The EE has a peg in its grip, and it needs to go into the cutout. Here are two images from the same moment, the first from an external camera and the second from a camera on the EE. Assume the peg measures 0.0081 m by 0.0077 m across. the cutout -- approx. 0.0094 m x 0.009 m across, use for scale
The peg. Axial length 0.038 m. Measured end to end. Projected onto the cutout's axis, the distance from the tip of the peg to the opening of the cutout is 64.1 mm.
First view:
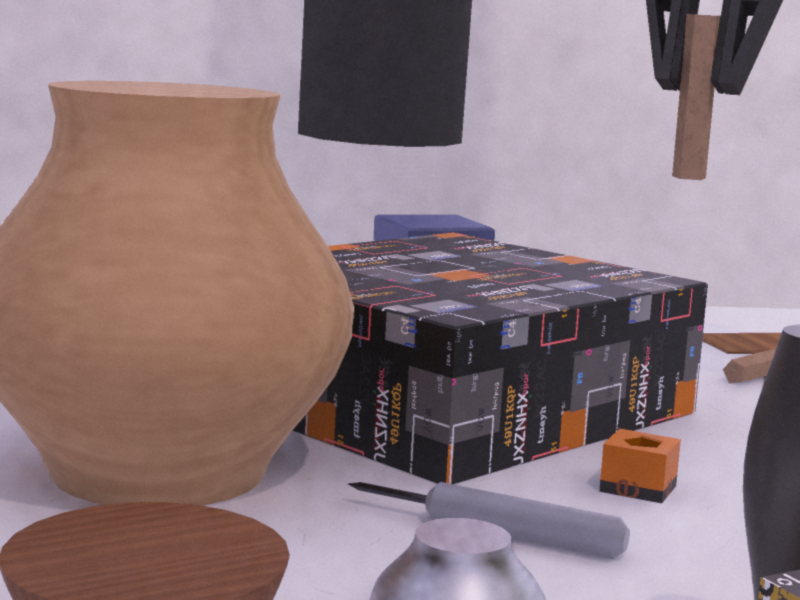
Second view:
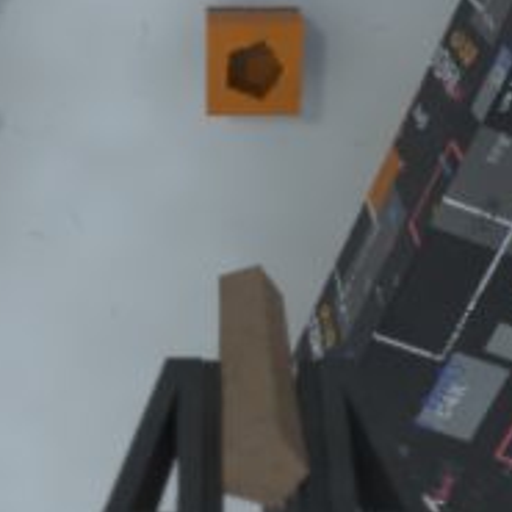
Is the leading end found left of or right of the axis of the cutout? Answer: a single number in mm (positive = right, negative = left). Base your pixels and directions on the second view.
-4.5

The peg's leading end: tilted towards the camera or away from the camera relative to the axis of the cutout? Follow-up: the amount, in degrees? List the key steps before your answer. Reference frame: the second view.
If it were straight, the peg would be seen about 26° from end-on
It's seen about 25° from end-on
Its back end leans 26 - 25 = 1° towards the camera, so its leading end points away from the camera
Final answer: 1 degree away

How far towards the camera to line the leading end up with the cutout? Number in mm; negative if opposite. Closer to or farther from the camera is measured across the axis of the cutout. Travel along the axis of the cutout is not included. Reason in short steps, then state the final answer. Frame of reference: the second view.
The second view: leading end at [247, 295], cutout at [254, 71]
The first view: leading end at [689, 177], cutout at [642, 441]
Let g be the gap along the axis, d the offset away from the second view's camera, and s the offset to the right in the second view
s ≈ -4.5 mm
In the second view it looks 25.4 mm out along the axis: 0.26 g + 0.96 d + 0.04 s = 25.4
In the first view it looks 63.9 mm out along the axis: 0.96 g + 0.28 d + 0.03 s = 63.9
Solving: g = 64.0 mm, d = 9.3 mm
Final answer: 9.3
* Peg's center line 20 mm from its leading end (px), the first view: [697, 93]
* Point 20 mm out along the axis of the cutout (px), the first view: [649, 361]
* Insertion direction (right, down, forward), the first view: [-0.05, 0.98, 0.20]
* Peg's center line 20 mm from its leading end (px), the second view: [253, 375]
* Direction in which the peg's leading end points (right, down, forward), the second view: [0.00, -0.49, 0.87]
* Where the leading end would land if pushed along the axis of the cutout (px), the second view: [233, 127]
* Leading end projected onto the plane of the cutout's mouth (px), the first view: [665, 434]

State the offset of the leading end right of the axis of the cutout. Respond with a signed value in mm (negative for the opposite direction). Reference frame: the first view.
5.2

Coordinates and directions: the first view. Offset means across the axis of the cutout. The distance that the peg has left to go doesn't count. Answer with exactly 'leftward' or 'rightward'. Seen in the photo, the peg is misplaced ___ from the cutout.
rightward
